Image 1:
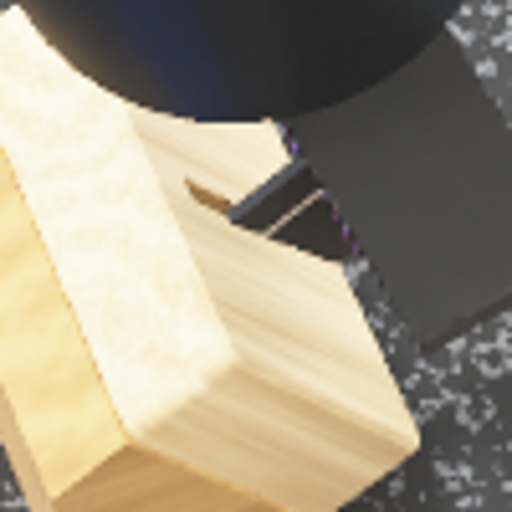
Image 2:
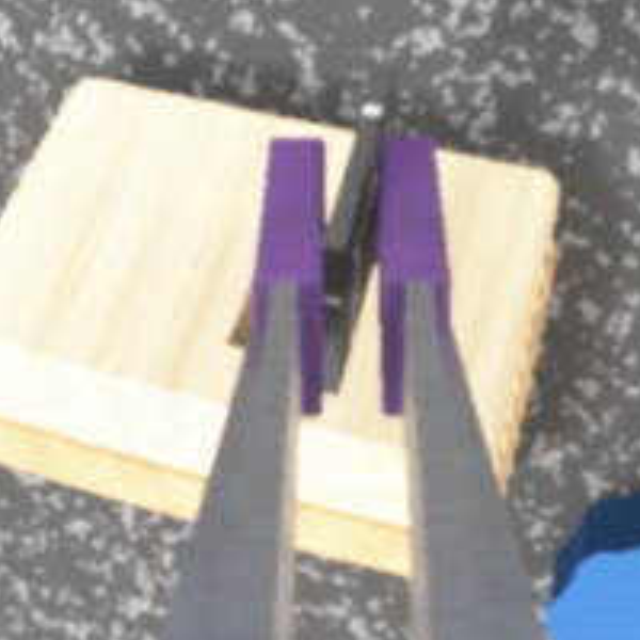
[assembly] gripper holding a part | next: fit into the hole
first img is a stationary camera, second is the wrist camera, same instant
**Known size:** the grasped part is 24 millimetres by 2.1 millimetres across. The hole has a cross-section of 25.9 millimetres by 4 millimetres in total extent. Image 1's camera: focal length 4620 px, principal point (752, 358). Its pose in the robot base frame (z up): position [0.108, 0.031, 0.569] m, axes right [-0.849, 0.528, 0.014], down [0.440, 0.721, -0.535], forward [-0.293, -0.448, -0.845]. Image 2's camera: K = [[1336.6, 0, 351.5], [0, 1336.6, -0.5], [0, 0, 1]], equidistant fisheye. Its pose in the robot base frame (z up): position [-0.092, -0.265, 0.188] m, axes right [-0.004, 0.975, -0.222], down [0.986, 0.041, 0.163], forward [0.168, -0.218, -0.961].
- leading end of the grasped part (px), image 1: (281, 239)
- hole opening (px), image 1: (242, 216)
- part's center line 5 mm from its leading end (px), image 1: (308, 218)
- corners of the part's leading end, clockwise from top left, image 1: (225, 212), (330, 253), (336, 265), (230, 224)
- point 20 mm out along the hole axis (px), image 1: (350, 133)
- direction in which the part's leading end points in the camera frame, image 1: [-0.76, 0.56, 0.33]
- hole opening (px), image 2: (274, 266)
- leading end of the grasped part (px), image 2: (354, 308)
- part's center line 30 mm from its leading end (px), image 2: (360, 161)
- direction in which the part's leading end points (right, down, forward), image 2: [-0.02, 0.68, 0.73]
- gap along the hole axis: 7.3 mm
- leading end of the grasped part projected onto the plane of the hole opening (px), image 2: (354, 341)
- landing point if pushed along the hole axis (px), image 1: (241, 270)
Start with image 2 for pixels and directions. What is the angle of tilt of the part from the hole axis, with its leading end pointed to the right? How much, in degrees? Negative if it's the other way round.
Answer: -0.8
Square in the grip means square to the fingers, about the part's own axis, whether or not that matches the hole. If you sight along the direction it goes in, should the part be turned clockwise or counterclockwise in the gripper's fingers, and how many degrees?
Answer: Counterclockwise, 13.5 degrees
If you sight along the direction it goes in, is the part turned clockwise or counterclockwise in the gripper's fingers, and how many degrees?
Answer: Clockwise, 13.5 degrees
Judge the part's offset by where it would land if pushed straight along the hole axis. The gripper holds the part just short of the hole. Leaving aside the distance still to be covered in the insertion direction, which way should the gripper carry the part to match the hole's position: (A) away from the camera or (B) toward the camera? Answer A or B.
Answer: A
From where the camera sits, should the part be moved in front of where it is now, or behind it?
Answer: behind
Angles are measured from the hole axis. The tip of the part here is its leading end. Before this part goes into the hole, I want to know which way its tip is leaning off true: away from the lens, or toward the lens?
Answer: Away from the lens
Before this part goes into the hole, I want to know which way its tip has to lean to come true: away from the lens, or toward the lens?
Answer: Toward the lens
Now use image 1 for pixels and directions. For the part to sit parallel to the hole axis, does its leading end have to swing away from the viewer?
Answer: no
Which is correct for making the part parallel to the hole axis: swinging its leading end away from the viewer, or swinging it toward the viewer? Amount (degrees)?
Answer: toward, 4.1°
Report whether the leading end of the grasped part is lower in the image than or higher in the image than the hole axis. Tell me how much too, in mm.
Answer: lower, 5.8 mm
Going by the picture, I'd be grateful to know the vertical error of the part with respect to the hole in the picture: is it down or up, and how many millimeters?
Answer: Down, 5.8 mm
